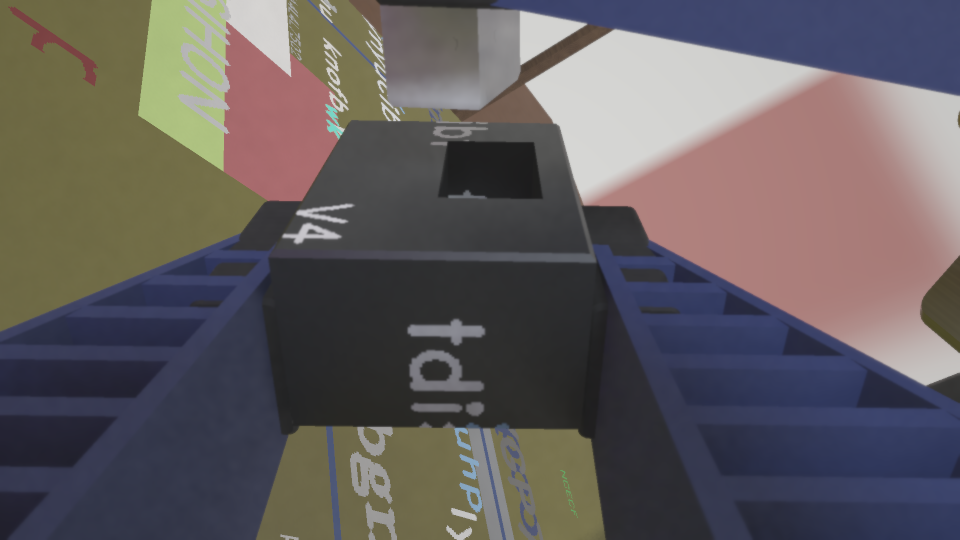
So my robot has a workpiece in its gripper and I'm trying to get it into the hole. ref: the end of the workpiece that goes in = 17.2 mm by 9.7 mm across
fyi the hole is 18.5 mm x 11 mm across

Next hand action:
Tilt the workpiece's back end 2 degrees right and 3 degrees towards the camera, pivoting on its tip. Roll it 15 degrees counterclockwise, as seen from its back end. Move the workpiece 3.6 mm right. Then slide it straight in.

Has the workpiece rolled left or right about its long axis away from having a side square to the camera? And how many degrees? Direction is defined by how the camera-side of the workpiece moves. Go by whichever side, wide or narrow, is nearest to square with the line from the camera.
18 degrees left

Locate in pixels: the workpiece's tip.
(459, 92)

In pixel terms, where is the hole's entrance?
(490, 167)

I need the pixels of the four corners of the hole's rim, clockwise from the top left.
(447, 140), (534, 142), (543, 199), (437, 197)

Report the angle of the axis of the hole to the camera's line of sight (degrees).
70

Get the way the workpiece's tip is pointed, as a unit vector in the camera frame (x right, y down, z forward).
[0.02, 0.91, 0.42]

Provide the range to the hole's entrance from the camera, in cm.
8.3 cm

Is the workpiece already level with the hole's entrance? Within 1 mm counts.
No

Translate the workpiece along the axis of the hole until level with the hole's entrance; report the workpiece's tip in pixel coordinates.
(459, 165)

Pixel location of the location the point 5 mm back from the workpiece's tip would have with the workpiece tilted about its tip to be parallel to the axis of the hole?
(459, 45)
